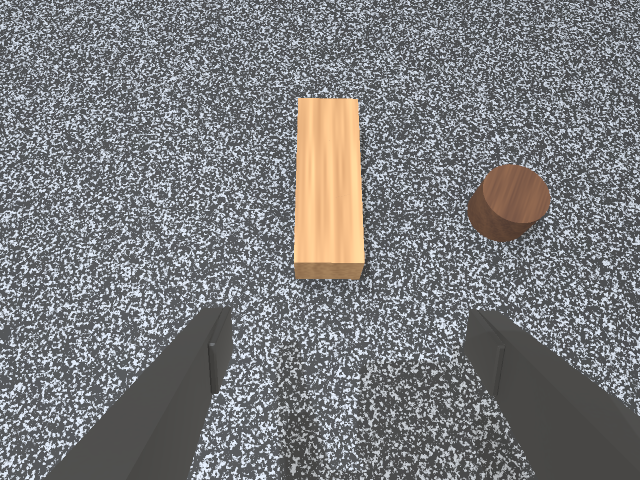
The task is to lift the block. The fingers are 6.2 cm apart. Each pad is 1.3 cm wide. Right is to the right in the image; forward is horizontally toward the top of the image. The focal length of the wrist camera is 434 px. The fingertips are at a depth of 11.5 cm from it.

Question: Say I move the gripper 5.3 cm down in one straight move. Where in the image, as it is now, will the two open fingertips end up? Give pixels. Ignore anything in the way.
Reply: (255, 356) and (420, 357)

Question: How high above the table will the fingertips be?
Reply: 1.5 cm

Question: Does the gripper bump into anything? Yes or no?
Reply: No

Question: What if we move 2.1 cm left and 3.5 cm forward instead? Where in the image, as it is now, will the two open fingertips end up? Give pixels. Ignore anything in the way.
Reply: (170, 209) and (380, 212)

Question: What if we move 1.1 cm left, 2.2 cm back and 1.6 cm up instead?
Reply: (156, 416) and (450, 418)

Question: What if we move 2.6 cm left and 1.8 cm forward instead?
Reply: (144, 264) and (366, 267)

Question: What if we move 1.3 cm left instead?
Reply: (184, 328) and (419, 330)
